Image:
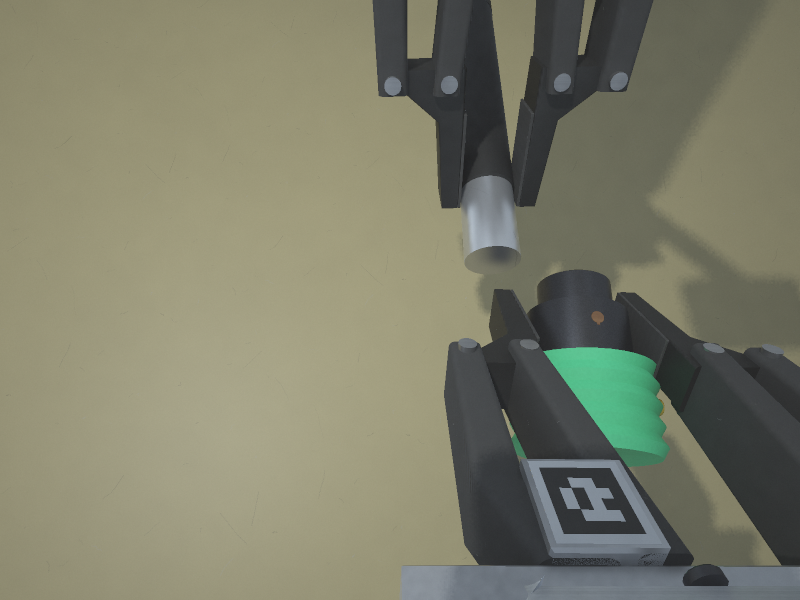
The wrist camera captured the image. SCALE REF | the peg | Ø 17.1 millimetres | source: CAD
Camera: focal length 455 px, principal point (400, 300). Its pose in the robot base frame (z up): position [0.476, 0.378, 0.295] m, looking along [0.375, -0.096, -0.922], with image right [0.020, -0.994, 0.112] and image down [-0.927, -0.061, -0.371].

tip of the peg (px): (492, 260)
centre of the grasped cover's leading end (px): (572, 286)
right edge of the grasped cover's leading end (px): (610, 284)
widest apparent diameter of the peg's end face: 57 px
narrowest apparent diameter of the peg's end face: 28 px
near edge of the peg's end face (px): (488, 246)
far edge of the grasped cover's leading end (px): (572, 301)
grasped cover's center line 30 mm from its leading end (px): (579, 375)
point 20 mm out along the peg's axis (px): (498, 321)
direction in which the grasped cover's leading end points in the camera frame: [0.10, -0.90, 0.43]
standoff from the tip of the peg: 2 mm
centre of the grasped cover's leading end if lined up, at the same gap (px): (493, 267)
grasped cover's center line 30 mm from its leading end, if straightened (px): (588, 375)
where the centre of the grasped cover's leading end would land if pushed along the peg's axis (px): (571, 279)
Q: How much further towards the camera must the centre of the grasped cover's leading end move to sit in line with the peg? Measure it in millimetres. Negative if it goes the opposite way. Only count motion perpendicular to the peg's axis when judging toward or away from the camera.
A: 20
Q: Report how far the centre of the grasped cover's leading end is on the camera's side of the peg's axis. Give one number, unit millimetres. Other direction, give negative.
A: -20
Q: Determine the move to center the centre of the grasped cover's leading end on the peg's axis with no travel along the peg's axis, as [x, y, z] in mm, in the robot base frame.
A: [0.3, 29.4, 8.7]
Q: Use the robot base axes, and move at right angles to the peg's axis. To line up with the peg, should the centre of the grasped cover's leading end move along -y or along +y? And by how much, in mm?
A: +y, 29 mm
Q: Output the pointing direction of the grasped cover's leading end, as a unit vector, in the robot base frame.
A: [1.00, -0.08, -0.06]
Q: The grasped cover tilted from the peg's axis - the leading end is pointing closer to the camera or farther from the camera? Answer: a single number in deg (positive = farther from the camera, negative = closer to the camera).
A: 2
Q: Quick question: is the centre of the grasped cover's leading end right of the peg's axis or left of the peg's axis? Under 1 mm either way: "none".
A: right
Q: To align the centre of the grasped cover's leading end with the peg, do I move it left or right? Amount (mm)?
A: left, 23 mm
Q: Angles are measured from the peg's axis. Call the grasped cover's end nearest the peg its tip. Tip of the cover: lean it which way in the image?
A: Left
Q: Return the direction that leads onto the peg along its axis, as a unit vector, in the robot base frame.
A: [1.00, 0.01, -0.06]
